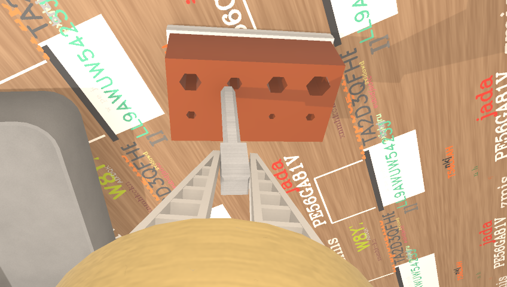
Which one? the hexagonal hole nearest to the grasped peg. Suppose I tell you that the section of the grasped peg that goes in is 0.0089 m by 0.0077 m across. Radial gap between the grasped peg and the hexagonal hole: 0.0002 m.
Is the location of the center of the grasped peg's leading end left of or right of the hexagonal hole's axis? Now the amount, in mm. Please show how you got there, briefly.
Leading end at (227, 91), hexagonal hole at (234, 83)
Gap along the axis ≈ 0.1 mm
Pushed straight in, it lands at (227, 91)
Its miss has a component of 7.5 px left
Scale that way ≈ 1.67 px/mm
Offset = 7.5 / 1.67 = 4.5 mm
So: Left, 4.5 mm

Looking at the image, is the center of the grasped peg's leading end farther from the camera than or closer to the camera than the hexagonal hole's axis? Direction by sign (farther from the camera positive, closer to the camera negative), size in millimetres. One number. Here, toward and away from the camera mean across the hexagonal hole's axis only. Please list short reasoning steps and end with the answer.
Leading end at (227, 91), hexagonal hole at (234, 83)
Gap along the axis ≈ 0.1 mm
Pushed straight in, it lands at (227, 91)
Its miss has a component of 7.4 px farther from the camera
Scale that way ≈ 1.43 px/mm
Offset = 7.4 / 1.43 = 5.2 mm
So: 5.2

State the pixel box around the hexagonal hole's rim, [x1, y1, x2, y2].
[227, 77, 241, 89]

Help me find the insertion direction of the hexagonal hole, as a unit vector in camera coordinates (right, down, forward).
[-0.10, -0.66, 0.74]

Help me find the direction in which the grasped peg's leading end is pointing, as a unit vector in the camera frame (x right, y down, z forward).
[-0.10, -0.66, 0.74]

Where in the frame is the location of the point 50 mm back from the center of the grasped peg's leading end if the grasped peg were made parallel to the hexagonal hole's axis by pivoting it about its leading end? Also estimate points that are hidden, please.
(232, 147)
